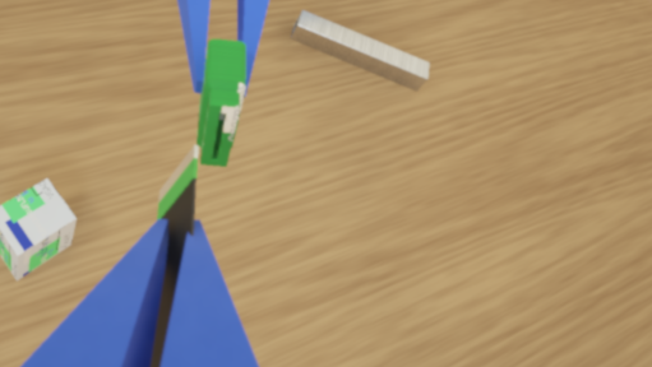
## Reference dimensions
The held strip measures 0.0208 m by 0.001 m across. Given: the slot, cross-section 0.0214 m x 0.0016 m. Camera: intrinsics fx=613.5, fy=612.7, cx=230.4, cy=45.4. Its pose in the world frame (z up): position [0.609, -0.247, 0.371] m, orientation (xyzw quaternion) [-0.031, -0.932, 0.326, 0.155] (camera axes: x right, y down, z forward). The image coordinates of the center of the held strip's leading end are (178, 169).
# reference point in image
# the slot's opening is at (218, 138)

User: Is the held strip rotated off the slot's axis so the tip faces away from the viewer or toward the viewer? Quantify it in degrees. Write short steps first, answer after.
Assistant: If it were straight, the held strip would be seen about 58° from end-on
It's seen about 51° from end-on
Its back end leans 58 - 51 = 7° toward the viewer, so its tip points away from the viewer
Answer: Away, 7°
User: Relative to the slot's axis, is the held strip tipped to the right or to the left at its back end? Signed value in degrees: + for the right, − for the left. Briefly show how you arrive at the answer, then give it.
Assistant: Tip at (178, 169)
30 mm back along its center line: (170, 278)
If it were straight, that would be at (166, 285)
The difference has a component of 3.7 px to the right
At about 4.56 px/mm, that's 3.7 / 4.56 = 0.8 mm
Its back end leans asin(0.8 / 30) = 2° that way, so its tip points to the left
Answer: 2
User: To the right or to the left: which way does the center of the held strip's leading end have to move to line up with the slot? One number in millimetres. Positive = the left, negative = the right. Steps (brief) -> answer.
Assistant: Tip at (178, 169), slot at (218, 138)
Gap along the axis ≈ 10.2 mm
Pushed straight in, it lands at (181, 136)
Its miss has a component of 37.2 px to the left
Scale that way ≈ 3.74 px/mm
Offset = 37.2 / 3.74 = 9.9 mm
Answer: -9.9
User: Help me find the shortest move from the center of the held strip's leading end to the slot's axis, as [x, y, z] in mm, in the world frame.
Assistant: [-9.5, 1.9, 2.2]
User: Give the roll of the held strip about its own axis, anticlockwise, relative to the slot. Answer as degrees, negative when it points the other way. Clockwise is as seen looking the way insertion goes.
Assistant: -21
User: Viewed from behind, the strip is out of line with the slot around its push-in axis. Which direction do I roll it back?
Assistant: Counterclockwise
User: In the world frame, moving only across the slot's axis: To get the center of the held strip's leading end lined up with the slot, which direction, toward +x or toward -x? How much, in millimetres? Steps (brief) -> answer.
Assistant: Move to the right ≈ 10.0 mm, along [-0.96, 0.19, 0.19]
Move away from the viewer ≈ -0.3 mm, along [-0.18, 0.10, -0.98]
x: 10.0 × -0.96 + -0.3 × -0.18 = -9.5 mm
Answer: -x, 9.5 mm
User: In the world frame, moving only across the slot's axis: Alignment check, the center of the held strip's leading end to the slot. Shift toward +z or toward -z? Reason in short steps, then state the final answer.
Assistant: Move to the right ≈ 10.0 mm, along [-0.96, 0.19, 0.19]
Move away from the viewer ≈ -0.3 mm, along [-0.18, 0.10, -0.98]
z: 10.0 × 0.19 + -0.3 × -0.98 = 2.2 mm
Answer: +z
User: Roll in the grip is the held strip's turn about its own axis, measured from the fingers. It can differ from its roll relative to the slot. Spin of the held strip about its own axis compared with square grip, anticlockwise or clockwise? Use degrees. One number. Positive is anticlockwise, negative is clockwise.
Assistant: -28
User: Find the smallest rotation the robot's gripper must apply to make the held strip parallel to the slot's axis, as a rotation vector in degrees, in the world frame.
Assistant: [-6, 1, 0]
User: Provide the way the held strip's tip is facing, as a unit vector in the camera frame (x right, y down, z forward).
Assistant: [-0.01, -0.64, 0.77]
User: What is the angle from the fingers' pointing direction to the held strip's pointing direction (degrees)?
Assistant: 29°
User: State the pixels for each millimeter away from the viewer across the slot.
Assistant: 2.2
